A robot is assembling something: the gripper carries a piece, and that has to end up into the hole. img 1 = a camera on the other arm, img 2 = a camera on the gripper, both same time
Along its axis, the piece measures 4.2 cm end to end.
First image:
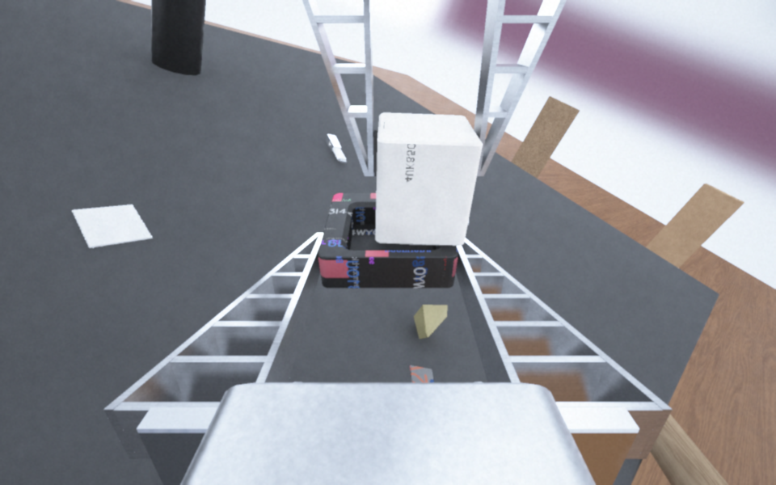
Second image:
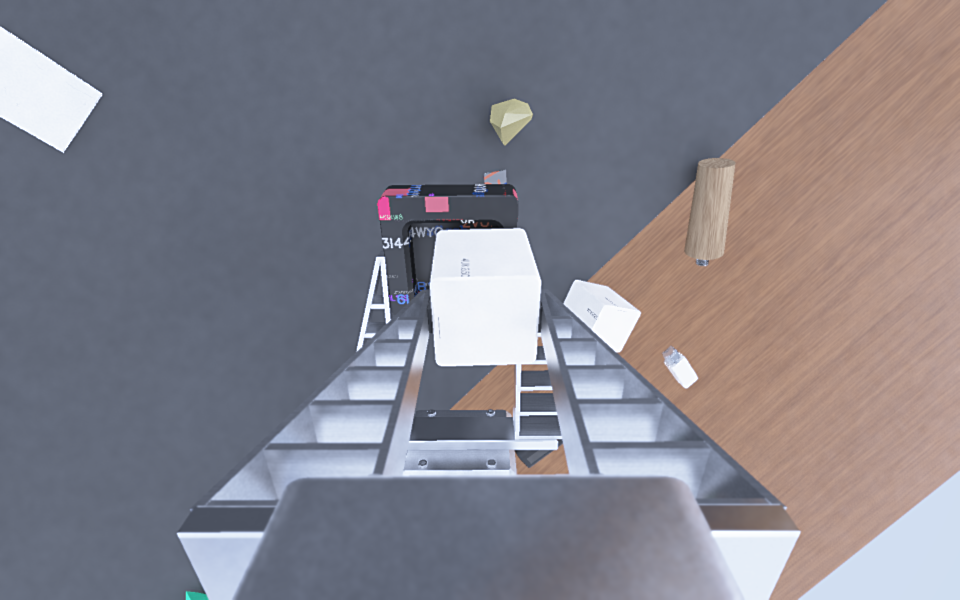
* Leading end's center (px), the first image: x=417, y=222
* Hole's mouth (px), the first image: x=391, y=223
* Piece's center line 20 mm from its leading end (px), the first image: x=421, y=181
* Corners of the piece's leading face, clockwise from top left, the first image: x=379, y=202, x=450, y=205, x=462, y=245, x=377, y=243
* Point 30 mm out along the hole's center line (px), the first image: x=392, y=159
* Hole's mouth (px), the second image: x=454, y=266
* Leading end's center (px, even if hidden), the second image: x=481, y=269
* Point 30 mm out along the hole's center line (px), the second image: x=450, y=303
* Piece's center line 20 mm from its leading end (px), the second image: x=483, y=292
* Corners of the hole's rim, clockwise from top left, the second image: x=406, y=225, x=499, y=224, x=498, y=304, x=414, y=305
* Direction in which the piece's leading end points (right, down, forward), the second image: [-0.03, -0.51, 0.86]
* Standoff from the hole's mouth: 0.0008 m
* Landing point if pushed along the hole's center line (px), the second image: x=481, y=268
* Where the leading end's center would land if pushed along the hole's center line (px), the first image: x=417, y=224
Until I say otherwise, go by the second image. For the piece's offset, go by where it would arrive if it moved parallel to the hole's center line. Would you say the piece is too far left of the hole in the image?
No
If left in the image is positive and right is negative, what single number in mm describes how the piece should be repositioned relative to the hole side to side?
+11.4 mm
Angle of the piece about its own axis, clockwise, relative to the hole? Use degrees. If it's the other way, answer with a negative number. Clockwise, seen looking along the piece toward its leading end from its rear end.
0.0
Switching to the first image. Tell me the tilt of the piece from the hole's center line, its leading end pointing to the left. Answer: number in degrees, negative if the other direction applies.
2.1
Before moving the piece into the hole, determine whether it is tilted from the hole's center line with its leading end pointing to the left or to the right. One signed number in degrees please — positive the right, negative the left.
-2.1
